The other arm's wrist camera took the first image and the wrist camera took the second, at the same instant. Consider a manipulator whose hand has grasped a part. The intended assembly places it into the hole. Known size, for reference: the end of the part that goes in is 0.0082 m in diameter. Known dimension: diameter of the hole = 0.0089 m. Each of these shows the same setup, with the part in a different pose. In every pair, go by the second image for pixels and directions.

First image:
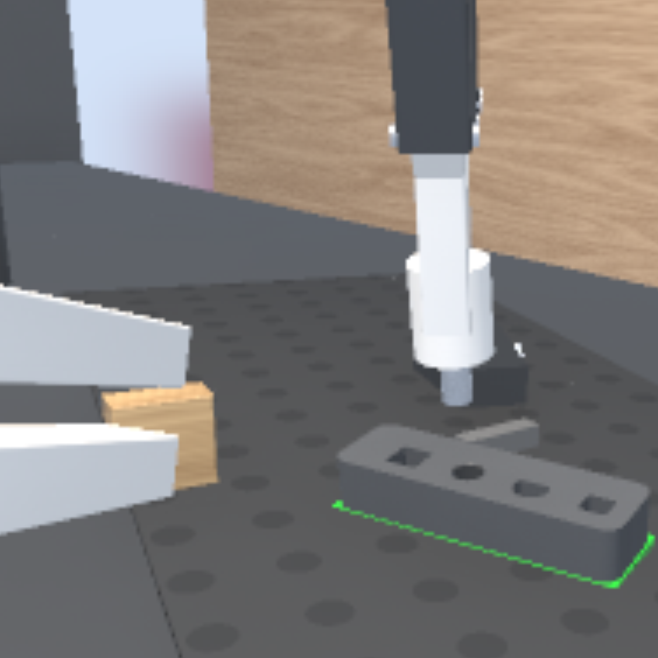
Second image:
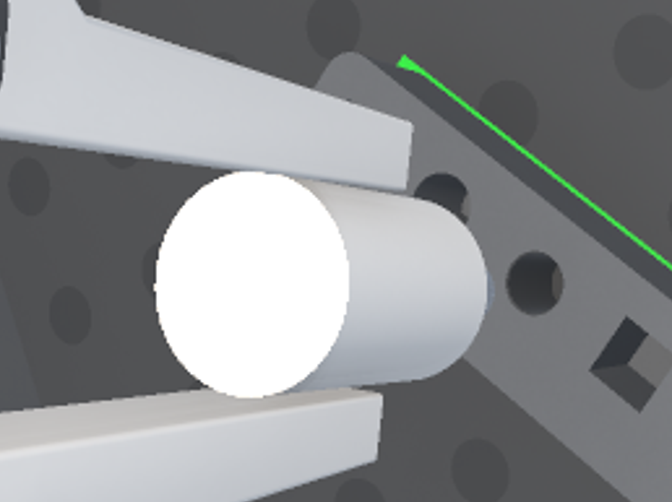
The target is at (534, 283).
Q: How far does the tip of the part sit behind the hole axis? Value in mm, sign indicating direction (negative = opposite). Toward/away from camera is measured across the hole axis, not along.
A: -2.2
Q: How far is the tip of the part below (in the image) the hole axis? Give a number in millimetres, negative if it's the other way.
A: 1.1
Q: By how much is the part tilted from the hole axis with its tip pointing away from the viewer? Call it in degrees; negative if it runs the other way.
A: 2

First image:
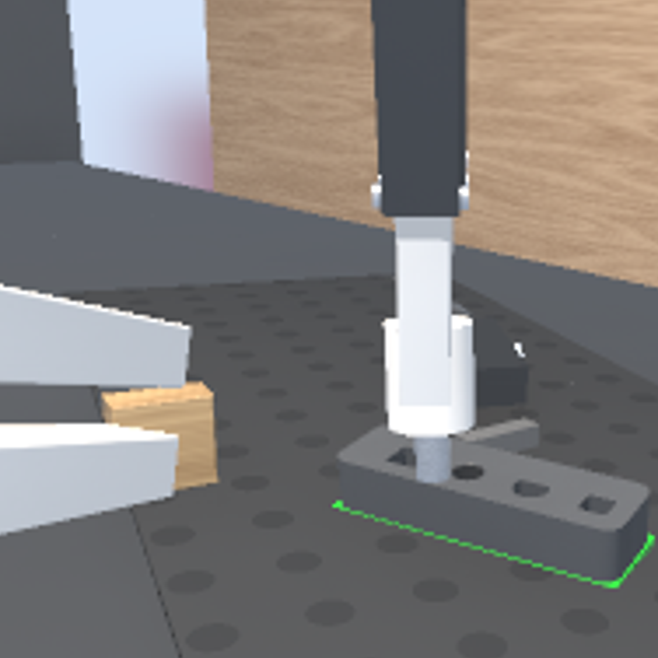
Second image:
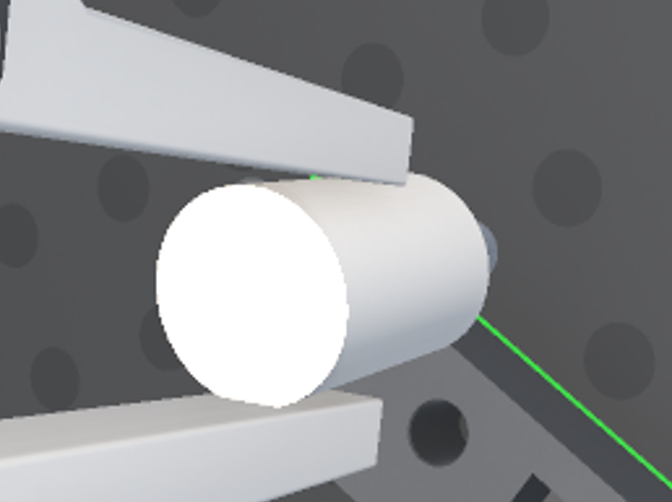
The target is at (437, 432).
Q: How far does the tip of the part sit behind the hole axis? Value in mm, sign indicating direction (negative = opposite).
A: -13.2
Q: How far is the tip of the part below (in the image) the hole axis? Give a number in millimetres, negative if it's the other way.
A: -24.0
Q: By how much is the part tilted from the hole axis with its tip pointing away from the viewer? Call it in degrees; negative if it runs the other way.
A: -2

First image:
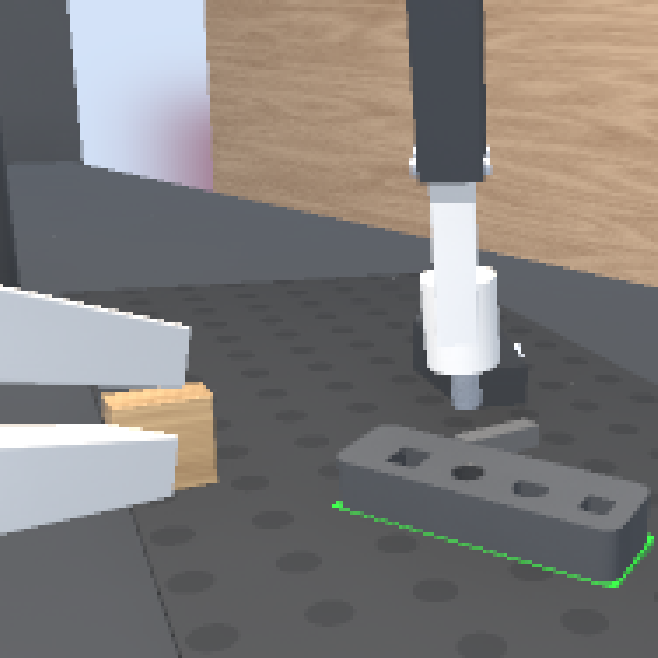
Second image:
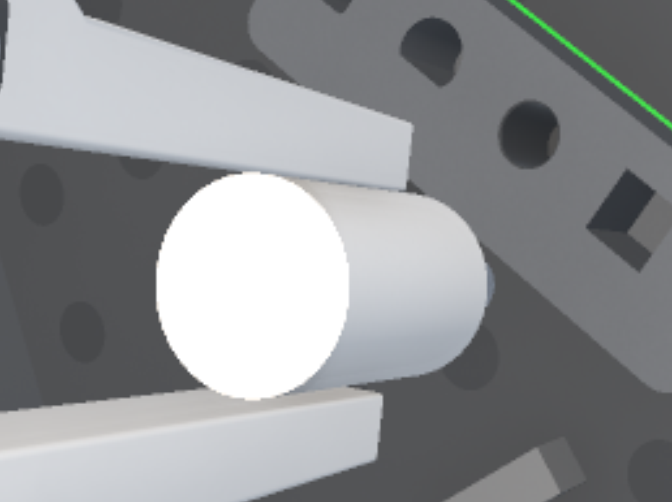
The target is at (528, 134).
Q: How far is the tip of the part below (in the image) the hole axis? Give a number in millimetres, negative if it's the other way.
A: 20.5
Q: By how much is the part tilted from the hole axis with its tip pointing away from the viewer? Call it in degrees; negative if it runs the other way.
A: 2

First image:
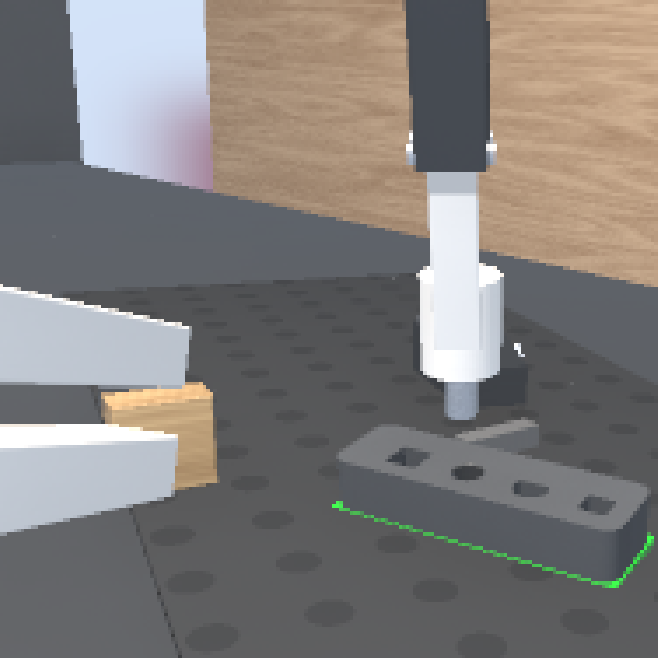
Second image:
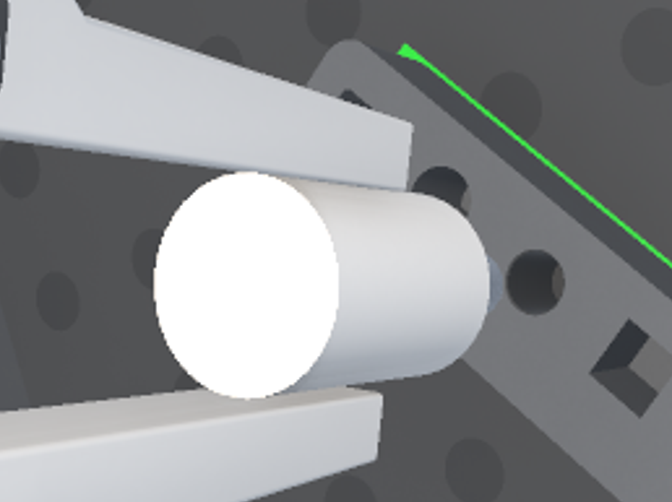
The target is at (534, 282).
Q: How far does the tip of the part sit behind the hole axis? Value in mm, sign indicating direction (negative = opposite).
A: -1.3
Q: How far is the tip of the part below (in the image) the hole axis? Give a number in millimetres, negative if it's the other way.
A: 0.3
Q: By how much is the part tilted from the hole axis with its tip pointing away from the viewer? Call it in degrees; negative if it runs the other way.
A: -1
